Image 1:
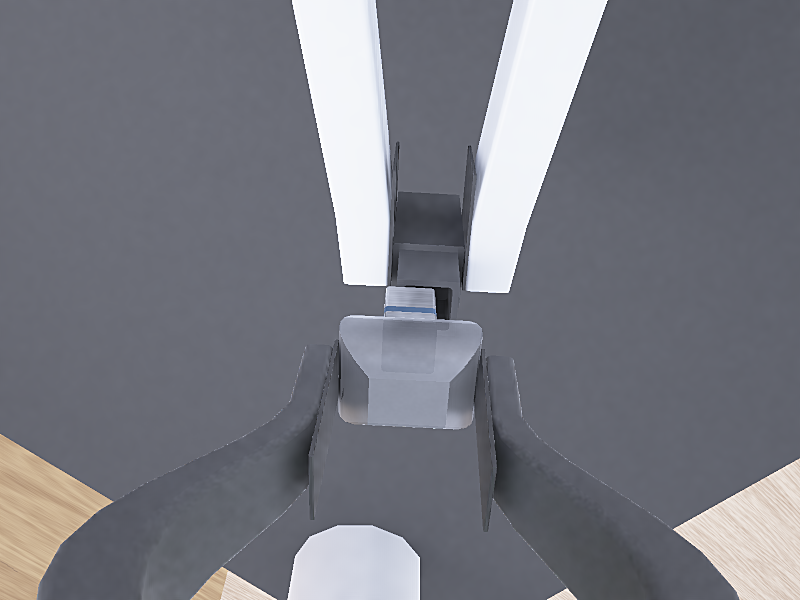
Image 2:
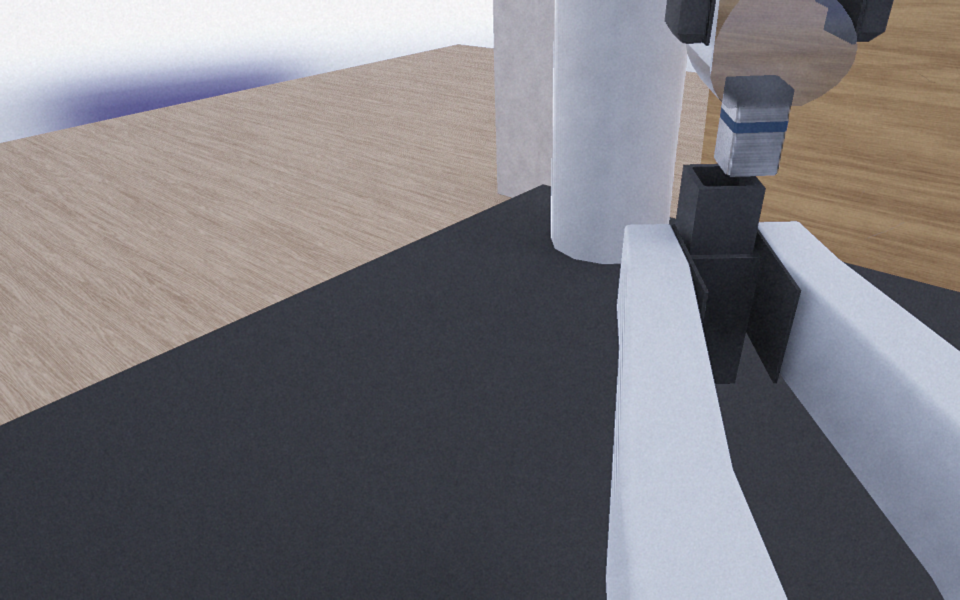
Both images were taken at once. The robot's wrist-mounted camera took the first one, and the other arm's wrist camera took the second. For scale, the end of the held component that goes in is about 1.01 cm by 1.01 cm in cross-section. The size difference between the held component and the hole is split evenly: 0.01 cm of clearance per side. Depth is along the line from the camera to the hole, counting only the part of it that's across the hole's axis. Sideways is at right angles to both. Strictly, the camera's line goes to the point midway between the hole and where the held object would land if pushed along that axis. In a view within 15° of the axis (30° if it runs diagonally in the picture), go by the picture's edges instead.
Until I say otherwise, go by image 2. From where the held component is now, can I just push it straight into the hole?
Not yet. Shift the held component 0.0038 m left. Then slide it straight in.
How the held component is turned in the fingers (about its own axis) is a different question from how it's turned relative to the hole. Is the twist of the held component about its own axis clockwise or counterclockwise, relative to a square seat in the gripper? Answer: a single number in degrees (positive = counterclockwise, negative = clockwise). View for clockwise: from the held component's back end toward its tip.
0
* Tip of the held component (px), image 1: [409, 308]
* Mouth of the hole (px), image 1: [426, 308]
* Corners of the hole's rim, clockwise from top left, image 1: [403, 285], [453, 287], [449, 330], [400, 327]
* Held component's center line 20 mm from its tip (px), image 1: [408, 359]
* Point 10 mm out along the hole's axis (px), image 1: [426, 332]
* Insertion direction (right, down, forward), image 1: [0.03, -0.47, 0.88]
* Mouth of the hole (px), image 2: [723, 175]
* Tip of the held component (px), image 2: [744, 166]
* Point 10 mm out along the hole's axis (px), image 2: [731, 128]
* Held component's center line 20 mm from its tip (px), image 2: [762, 65]
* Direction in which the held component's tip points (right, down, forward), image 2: [0.04, 0.84, 0.54]
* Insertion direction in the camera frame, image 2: [0.02, 0.85, 0.53]
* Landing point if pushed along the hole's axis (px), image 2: [742, 177]
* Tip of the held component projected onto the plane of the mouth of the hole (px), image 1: [409, 302]
